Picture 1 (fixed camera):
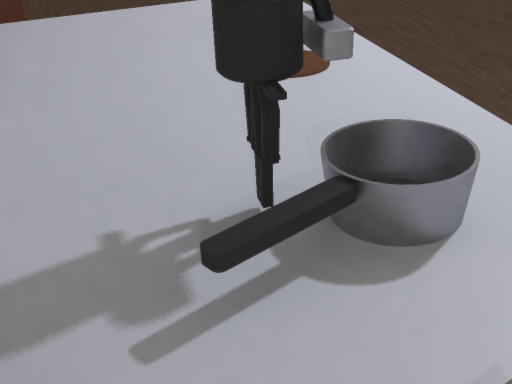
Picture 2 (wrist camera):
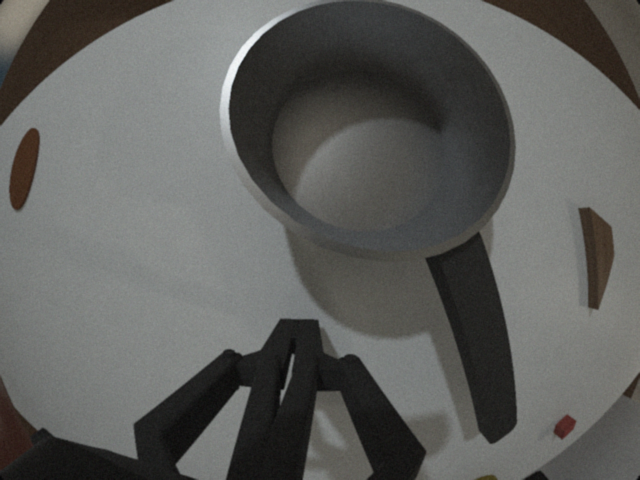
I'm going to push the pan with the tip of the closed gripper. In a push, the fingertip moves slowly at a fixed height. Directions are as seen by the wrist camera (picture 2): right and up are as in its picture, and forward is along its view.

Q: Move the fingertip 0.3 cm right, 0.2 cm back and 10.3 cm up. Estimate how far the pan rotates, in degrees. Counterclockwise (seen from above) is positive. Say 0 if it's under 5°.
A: -28

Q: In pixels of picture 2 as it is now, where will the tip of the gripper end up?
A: (304, 136)

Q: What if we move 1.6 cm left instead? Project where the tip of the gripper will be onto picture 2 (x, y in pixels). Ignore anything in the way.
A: (270, 325)
